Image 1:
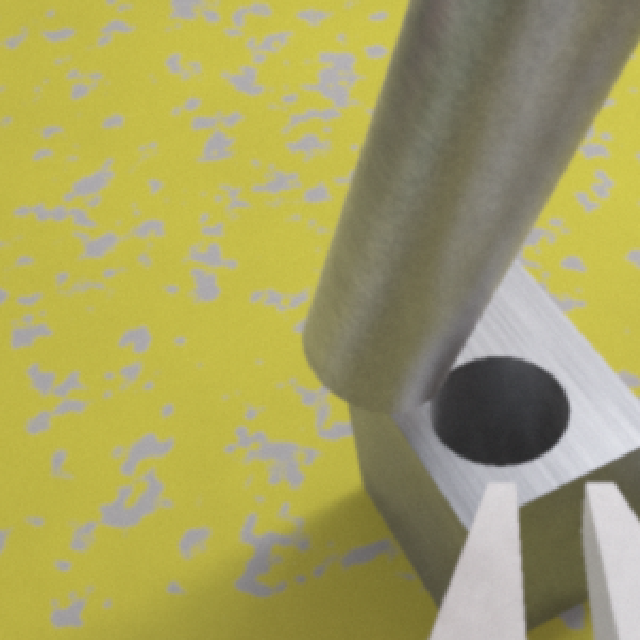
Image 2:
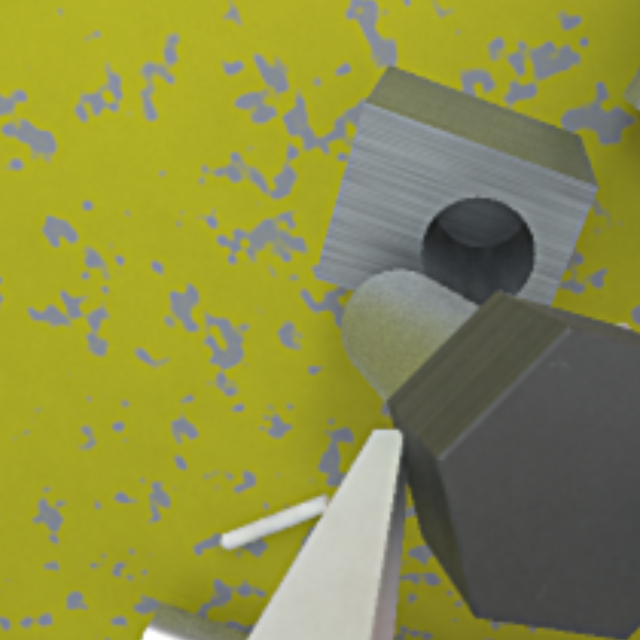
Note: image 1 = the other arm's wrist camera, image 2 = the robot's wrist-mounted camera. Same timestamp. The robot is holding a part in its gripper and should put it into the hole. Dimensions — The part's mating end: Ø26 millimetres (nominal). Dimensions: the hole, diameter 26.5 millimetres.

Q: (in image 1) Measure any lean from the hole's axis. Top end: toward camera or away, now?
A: toward

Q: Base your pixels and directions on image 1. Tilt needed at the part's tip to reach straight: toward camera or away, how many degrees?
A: Toward, 6°

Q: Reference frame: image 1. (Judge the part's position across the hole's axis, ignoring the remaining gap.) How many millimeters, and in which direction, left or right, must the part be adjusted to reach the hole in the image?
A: 21.6 mm, right

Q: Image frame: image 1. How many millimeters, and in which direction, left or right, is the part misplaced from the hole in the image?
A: 21.6 mm, left

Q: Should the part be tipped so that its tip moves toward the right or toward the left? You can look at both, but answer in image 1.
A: Its tip should move toward the right.

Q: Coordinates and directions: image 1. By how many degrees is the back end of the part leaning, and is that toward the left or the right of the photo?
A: 20°, toward the right.

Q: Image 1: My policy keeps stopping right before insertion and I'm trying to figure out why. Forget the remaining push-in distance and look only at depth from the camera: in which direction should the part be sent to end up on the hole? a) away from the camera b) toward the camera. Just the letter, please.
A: b
